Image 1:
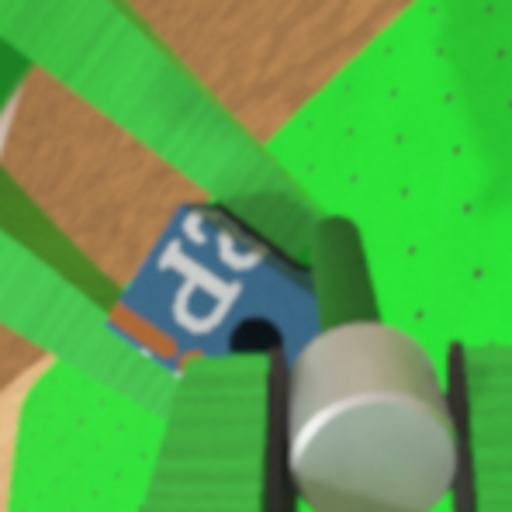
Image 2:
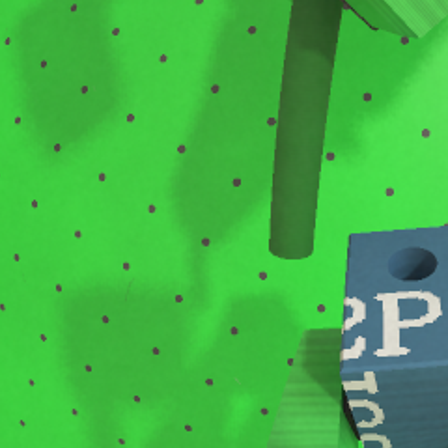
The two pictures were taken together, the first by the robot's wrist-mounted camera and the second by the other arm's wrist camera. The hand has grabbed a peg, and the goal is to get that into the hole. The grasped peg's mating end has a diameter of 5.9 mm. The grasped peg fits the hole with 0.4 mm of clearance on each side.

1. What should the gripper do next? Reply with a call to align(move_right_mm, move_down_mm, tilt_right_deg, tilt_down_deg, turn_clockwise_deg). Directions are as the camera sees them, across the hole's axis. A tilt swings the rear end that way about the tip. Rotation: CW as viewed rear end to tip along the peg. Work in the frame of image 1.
align(-9.7, 12.5, -4, -20, 0)
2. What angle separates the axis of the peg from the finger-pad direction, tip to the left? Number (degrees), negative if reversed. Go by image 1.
5.9
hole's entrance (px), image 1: [256, 344]
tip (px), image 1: [335, 239]
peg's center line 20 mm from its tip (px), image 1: [349, 318]
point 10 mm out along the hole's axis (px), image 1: [247, 358]
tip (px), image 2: [291, 249]
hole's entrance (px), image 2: [412, 263]
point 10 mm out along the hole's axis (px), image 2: [406, 202]
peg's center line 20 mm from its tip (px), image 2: [304, 98]
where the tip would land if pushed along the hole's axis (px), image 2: [296, 268]
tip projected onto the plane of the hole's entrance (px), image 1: [336, 238]
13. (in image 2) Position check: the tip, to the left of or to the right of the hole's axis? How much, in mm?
left, 15.5 mm
